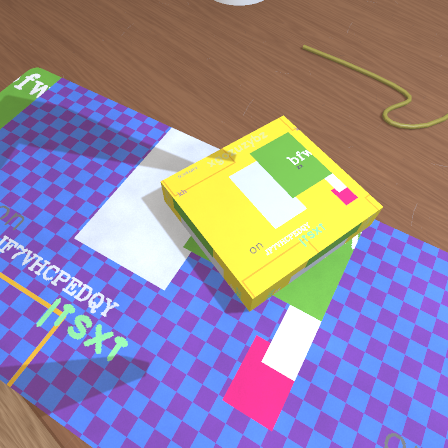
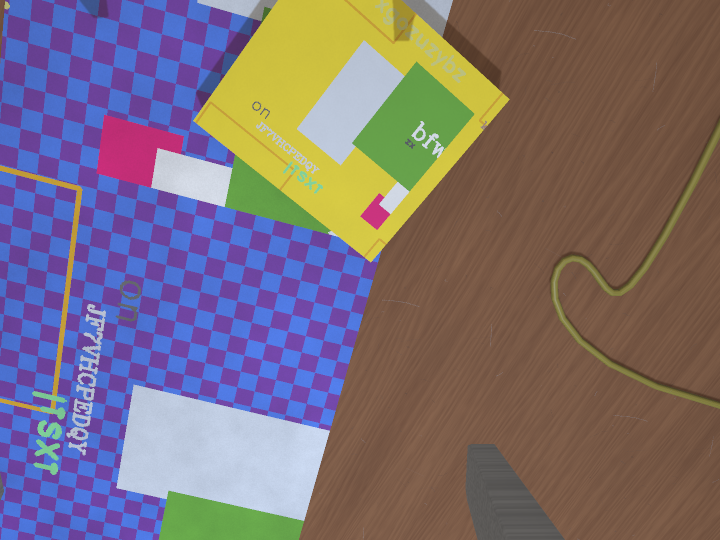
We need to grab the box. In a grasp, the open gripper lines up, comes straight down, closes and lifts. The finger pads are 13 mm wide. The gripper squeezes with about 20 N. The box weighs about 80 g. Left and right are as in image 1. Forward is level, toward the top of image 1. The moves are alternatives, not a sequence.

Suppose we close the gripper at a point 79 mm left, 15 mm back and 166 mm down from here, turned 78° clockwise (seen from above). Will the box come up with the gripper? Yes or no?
No

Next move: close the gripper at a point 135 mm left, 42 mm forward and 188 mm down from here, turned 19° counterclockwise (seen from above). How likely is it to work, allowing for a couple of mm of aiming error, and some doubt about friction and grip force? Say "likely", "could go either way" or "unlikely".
unlikely

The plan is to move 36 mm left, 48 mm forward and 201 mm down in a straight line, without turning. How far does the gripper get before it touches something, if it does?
About 185 mm

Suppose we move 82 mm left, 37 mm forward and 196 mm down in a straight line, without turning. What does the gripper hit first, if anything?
The box

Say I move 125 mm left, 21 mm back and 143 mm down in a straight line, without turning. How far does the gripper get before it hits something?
All the way
